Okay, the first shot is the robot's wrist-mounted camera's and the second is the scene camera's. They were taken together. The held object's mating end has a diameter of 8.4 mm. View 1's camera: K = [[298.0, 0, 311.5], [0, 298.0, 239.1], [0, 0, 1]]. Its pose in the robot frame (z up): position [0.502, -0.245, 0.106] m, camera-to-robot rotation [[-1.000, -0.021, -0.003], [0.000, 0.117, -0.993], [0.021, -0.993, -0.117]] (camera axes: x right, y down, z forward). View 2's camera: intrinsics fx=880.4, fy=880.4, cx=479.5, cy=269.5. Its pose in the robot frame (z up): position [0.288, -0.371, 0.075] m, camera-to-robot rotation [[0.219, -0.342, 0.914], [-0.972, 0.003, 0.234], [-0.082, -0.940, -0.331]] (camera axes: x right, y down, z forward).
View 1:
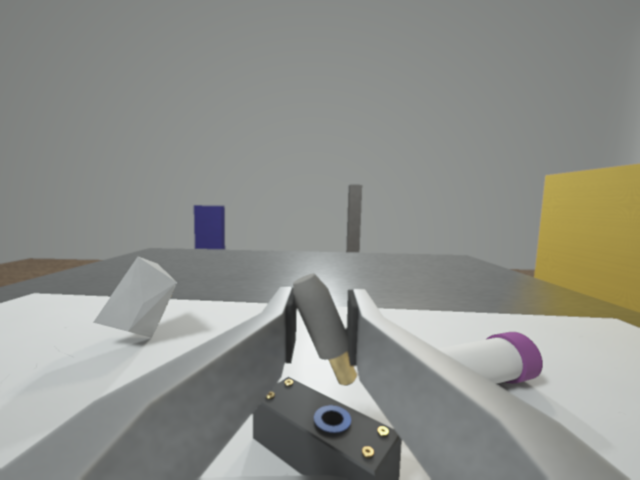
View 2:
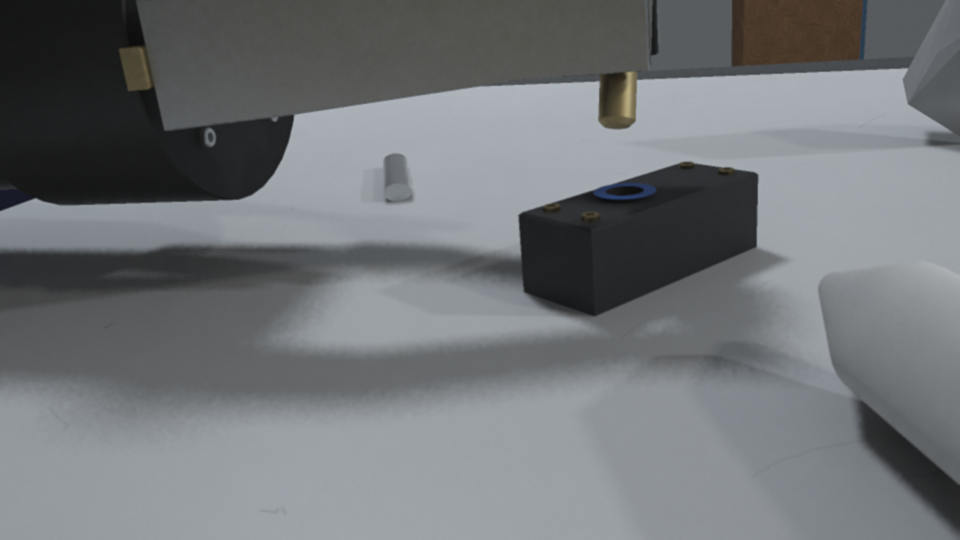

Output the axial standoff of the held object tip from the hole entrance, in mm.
16.5
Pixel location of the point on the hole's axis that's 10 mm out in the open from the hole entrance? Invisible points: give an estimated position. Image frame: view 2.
(623, 149)
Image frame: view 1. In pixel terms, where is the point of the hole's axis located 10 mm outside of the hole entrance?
(333, 394)
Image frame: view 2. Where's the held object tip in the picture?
(616, 126)
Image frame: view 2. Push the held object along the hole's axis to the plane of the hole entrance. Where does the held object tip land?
(618, 197)
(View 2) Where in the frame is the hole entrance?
(624, 191)
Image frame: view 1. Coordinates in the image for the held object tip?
(348, 380)
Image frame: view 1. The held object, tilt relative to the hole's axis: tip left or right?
right
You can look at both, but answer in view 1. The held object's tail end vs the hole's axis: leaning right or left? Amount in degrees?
24 degrees left
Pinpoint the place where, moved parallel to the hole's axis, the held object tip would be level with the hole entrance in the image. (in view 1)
(347, 419)
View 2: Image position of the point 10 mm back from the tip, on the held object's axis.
(618, 82)
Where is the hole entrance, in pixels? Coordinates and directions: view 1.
(332, 418)
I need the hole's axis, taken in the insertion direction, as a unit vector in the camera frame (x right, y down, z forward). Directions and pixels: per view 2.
[0.08, 0.94, 0.33]
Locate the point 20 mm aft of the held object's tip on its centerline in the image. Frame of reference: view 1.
(328, 335)
